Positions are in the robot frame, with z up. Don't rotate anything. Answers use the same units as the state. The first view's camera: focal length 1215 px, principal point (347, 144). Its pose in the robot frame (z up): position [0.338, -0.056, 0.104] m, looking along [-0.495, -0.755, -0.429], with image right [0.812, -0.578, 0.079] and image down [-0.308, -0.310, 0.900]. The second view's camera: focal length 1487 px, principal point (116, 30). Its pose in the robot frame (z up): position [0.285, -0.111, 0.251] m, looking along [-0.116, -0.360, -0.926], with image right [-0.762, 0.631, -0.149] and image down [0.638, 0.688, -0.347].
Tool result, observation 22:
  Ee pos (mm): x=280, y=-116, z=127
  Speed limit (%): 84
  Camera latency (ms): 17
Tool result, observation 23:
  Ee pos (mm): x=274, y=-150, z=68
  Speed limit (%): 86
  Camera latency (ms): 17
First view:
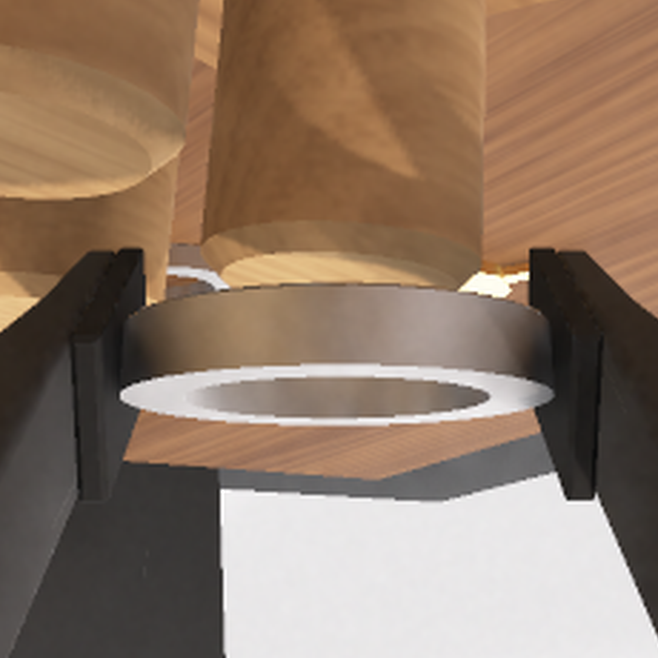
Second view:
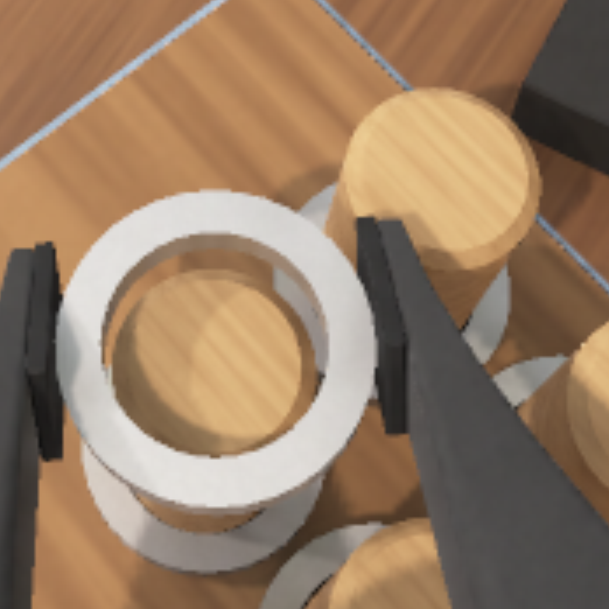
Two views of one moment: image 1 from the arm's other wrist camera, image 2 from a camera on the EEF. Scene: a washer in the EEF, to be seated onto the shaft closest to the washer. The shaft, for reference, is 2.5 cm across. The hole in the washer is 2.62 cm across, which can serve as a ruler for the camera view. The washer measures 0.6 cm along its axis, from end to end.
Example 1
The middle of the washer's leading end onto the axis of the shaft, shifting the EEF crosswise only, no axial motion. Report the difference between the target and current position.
x=0, y=0, z=0
